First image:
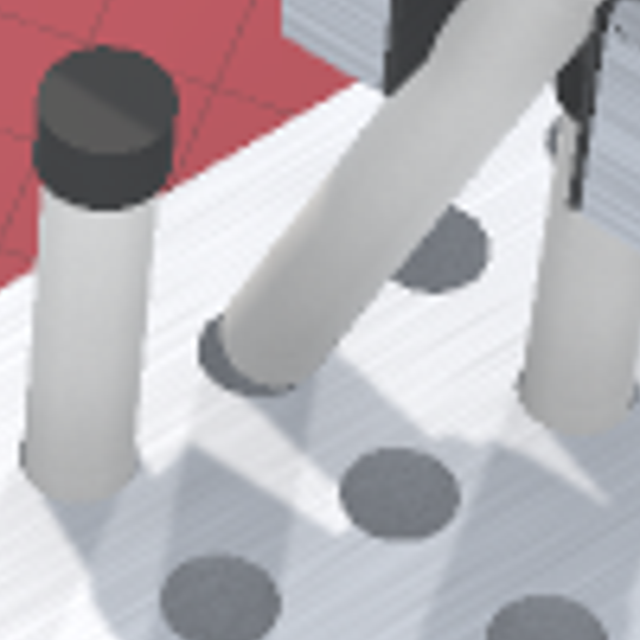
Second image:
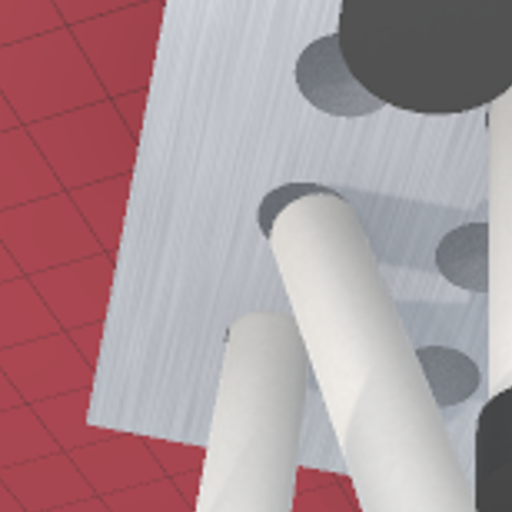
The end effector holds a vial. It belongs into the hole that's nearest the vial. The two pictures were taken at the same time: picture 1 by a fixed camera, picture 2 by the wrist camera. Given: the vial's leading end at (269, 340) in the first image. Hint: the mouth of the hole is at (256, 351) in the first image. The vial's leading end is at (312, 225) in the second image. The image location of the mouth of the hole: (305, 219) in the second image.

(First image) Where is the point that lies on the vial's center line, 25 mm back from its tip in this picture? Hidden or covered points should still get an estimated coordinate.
(373, 209)

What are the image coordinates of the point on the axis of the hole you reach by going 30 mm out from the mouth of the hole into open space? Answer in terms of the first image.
(282, 113)

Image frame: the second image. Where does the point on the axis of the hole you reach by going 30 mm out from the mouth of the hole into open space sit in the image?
(271, 456)

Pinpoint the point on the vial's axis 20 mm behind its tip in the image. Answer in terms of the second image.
(368, 371)

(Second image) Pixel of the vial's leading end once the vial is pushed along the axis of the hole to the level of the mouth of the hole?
(313, 215)

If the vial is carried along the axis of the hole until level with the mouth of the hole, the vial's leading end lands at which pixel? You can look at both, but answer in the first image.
(268, 352)

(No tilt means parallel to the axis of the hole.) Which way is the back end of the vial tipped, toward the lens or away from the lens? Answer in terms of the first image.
Toward the lens

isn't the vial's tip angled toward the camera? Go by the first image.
no

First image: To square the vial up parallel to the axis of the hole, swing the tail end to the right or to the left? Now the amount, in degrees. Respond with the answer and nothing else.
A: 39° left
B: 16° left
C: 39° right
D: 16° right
B

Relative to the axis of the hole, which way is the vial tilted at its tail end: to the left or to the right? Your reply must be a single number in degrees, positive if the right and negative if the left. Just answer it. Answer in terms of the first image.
16

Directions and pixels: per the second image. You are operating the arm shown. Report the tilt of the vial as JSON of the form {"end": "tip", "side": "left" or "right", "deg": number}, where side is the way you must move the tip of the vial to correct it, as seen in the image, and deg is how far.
{"end": "tip", "side": "right", "deg": 19}

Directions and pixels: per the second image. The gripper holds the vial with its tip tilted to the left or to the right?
The tip is tilted to the left.
